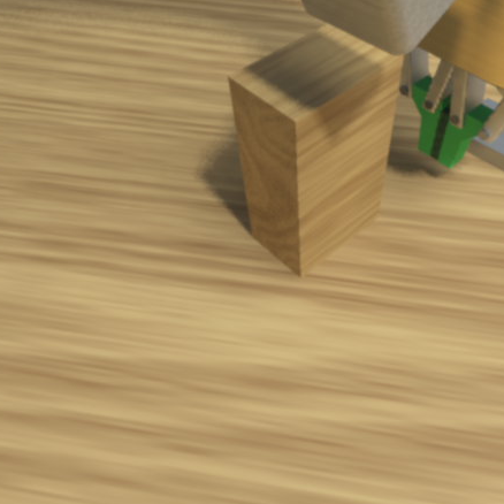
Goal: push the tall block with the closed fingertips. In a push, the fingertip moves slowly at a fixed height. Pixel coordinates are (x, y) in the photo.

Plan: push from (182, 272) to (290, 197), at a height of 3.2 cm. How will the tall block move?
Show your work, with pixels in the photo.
In the photo, it goes mostly right.
The center of mass is at (316, 159). Projected to the push's height, it's at (316, 177).
The push's line passes through the center of mass.
Pushing right, through the center of mass, slides it with almost no turn.
Answer: It slides along with almost no turn.
